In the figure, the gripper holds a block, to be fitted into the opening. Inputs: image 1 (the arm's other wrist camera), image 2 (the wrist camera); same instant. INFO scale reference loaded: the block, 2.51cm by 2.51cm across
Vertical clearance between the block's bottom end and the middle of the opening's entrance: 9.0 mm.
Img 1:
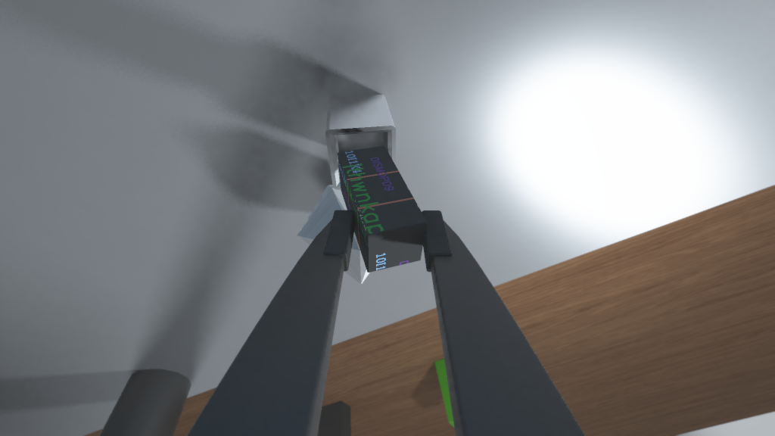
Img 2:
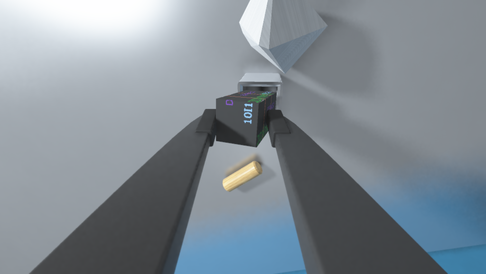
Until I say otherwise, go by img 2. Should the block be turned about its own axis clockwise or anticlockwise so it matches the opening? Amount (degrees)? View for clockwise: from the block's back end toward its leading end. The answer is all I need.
anticlockwise, 1°
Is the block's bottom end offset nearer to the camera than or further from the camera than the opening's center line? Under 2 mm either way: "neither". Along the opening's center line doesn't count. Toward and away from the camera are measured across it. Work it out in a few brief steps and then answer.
Img 2: leading end at [260, 106], opening at [259, 104]
Img 1: leading end at [361, 168], opening at [362, 159]
Let g be the gap along the axis, d the offset away from img 2's camera, and s the offset to the right in img 2
s ≈ 1.0 mm
In img 2 it looks 1.9 mm out along the axis: 0.27 g + 0.96 d - 0.01 s = 1.9
In img 1 it looks 4.7 mm out along the axis: 0.47 g - 0.87 d - 0.13 s = 4.7
Solving: g = 9.2 mm, d = -0.6 mm
Answer: neither
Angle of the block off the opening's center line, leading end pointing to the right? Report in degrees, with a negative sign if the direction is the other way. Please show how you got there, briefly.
Leading end at [260, 106]
50 mm back along its center line: [241, 119]
If it were straight, that would be at [256, 130]
The difference has a component of 17.0 px to the left
At about 1.67 px/mm, that's 17.0 / 1.67 = 10.2 mm
Its back end leans asin(10.2 / 50) = 12° that way, so its leading end points to the right
Answer: 12
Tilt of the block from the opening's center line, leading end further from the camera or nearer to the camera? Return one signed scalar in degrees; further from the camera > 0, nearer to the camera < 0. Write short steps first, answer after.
Leading end at [260, 106]
50 mm back along its center line: [241, 119]
If it were straight, that would be at [256, 130]
The difference has a component of 7.4 px nearer to the camera
At about 1.55 px/mm, that's 7.4 / 1.55 = 4.8 mm
Its back end leans asin(4.8 / 50) = 6° that way, so its leading end points further from the camera
Answer: 6
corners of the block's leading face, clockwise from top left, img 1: [338, 152], [383, 146], [382, 181], [341, 189]
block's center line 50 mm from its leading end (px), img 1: [389, 233]
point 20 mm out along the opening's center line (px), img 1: [364, 177]
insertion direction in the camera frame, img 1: [-0.10, -0.61, 0.79]
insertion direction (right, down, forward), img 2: [0.13, -0.41, 0.90]
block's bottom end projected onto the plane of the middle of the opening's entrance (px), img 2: [260, 103]
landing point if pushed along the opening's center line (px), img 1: [361, 160]
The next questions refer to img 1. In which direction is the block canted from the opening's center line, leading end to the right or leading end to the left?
left
